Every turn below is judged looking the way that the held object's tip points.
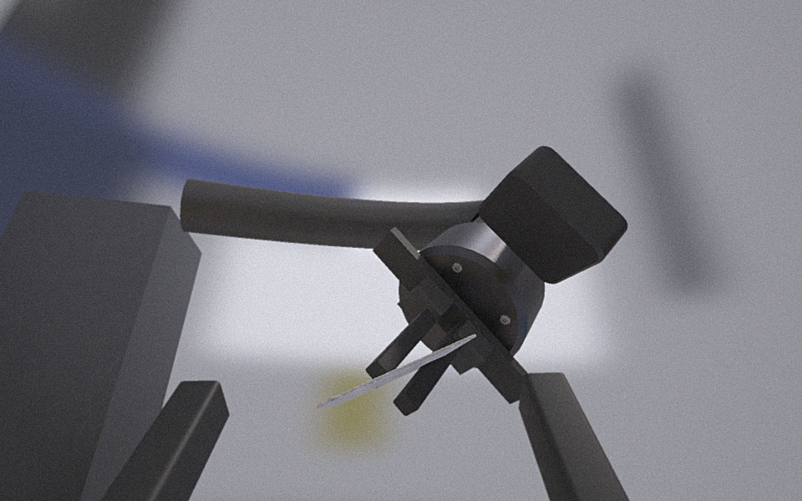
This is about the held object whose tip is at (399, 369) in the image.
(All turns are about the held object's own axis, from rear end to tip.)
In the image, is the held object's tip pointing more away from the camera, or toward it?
Toward
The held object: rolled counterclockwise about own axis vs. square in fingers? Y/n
Yes
